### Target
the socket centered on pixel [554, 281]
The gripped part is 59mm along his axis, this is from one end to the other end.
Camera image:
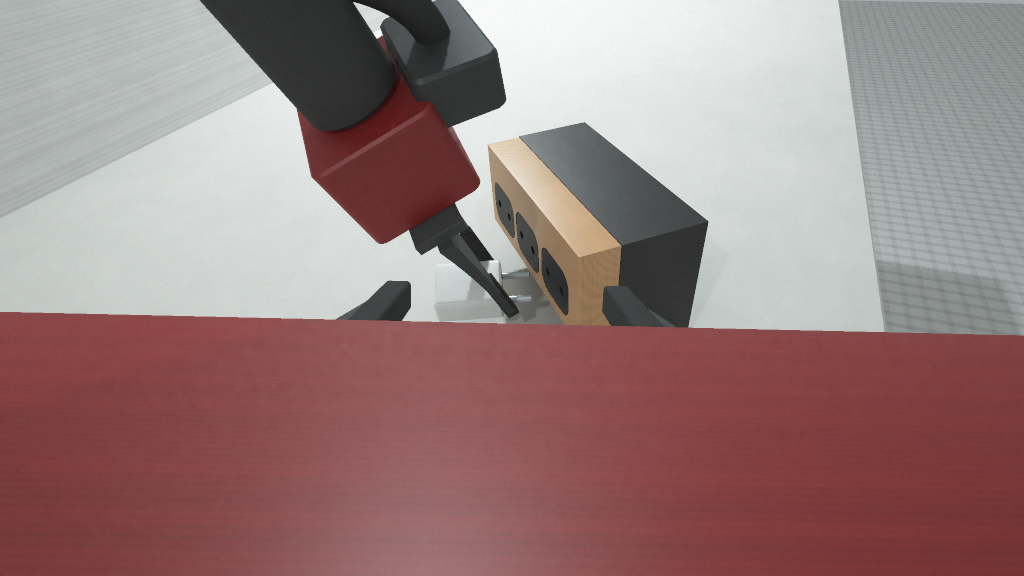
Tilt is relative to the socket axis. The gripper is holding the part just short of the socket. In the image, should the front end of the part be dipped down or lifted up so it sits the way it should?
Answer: up
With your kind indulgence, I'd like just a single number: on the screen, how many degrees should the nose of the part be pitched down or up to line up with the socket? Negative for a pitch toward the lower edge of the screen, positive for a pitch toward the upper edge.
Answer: +11°
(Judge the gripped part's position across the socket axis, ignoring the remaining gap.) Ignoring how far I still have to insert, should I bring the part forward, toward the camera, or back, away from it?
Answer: I should bring it forward.
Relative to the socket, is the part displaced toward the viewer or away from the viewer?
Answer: Away from the viewer
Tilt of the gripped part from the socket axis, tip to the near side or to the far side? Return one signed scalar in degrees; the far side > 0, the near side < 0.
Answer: -14
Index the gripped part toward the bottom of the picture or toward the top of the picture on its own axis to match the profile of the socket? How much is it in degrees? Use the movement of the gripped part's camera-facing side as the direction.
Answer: Up, 12°
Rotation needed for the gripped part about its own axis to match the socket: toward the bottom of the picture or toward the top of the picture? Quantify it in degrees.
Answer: Up, 12°
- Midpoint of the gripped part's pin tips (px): (530, 285)
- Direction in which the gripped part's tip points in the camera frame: [1.00, -0.08, -0.02]
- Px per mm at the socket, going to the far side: 0.5
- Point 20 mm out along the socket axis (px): (521, 290)
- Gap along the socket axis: 5.5 mm
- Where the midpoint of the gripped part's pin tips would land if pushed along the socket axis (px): (539, 283)
